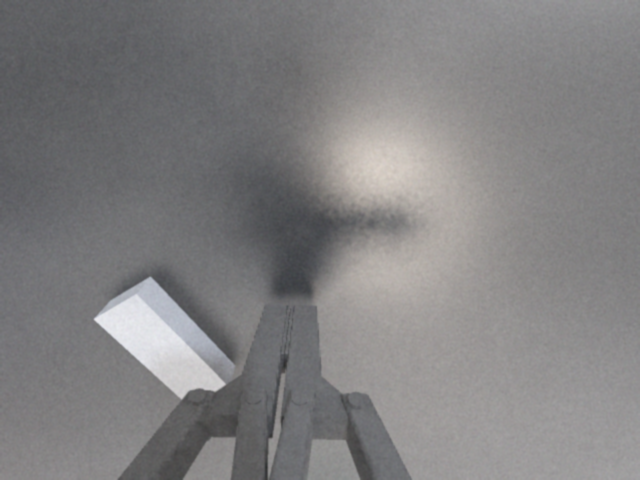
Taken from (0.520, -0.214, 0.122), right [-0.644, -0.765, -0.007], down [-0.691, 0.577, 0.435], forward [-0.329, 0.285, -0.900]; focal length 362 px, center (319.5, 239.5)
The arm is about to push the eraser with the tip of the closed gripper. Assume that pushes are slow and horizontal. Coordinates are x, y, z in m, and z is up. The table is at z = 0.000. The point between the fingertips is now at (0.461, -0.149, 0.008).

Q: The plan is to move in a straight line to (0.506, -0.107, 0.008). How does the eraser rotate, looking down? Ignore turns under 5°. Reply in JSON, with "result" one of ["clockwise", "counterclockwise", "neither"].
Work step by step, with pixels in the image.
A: The push goes from (291, 314) to (131, 299).
In the image, it goes mostly left.
The center of mass is at (170, 344).
The push's line passes above the center of mass.
Pushing left, above the center of mass, turns it counterclockwise.
Answer: {"result": "counterclockwise"}

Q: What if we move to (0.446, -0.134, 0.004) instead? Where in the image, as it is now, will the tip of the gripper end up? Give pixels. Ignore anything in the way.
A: (289, 349)

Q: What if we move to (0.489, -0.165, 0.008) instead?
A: (272, 241)

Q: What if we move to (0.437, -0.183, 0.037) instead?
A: (418, 364)
